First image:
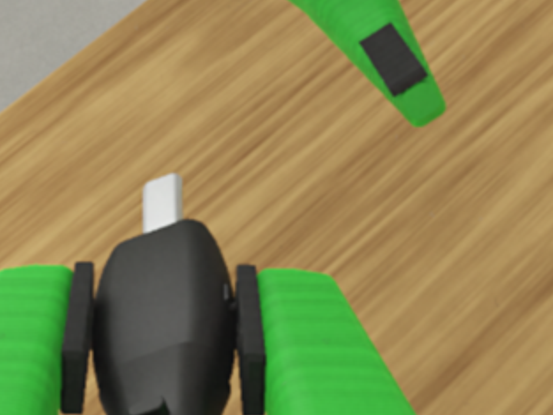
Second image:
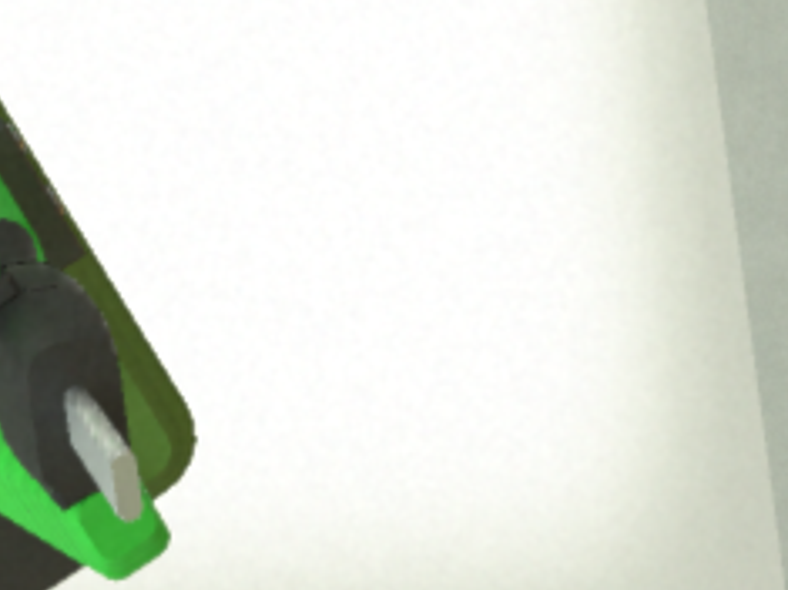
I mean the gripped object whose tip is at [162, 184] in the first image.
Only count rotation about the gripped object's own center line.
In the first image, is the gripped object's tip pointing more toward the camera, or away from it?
away

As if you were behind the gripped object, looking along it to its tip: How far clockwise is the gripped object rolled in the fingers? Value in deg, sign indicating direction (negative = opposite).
-23

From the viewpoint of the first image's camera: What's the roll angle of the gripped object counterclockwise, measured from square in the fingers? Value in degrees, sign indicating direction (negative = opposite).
23
